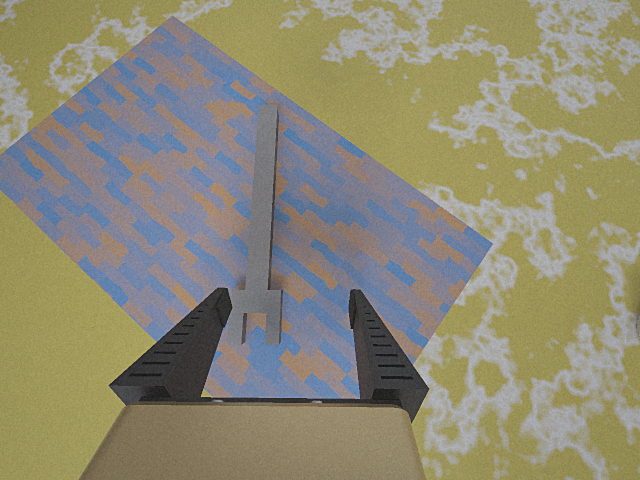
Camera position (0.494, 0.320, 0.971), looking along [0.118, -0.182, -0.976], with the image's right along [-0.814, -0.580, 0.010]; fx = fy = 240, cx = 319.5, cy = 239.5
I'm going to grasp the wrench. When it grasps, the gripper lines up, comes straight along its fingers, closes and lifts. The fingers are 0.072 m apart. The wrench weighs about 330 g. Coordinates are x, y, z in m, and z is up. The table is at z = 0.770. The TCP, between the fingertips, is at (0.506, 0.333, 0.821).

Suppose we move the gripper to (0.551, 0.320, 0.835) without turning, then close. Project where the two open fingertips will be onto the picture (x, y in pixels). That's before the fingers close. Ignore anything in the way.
(176, 233) and (300, 235)

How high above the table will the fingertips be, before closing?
0.065 m

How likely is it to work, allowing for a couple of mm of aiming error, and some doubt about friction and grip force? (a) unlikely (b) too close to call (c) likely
a
